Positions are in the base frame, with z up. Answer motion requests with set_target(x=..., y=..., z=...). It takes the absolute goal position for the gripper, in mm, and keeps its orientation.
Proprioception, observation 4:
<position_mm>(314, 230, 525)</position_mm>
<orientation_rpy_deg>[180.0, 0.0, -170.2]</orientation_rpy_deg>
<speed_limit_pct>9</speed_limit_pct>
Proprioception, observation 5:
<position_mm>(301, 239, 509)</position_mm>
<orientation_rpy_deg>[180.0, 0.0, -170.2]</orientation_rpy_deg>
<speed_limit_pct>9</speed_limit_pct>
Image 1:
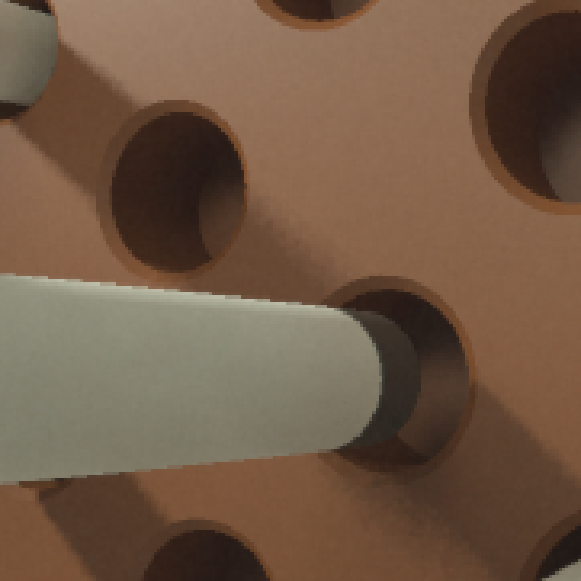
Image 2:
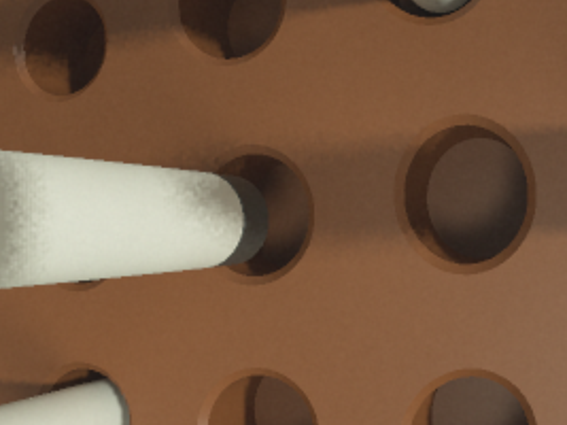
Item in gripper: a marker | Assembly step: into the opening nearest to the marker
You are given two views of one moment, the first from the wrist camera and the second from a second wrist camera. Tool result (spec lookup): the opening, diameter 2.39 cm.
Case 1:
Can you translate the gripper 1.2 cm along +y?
set_target(x=301, y=251, z=509)
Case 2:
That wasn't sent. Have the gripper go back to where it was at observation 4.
set_target(x=314, y=230, z=525)
